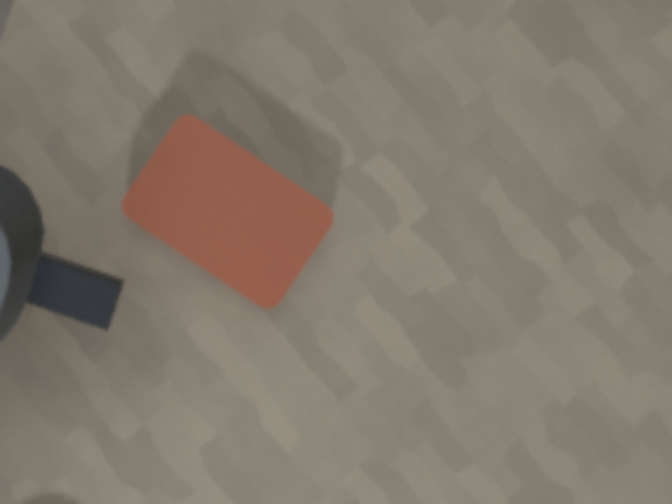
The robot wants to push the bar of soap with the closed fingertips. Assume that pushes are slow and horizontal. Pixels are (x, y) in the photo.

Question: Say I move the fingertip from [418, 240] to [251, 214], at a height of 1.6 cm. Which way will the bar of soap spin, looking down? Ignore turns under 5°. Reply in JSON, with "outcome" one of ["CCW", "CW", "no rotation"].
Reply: {"outcome": "no rotation"}
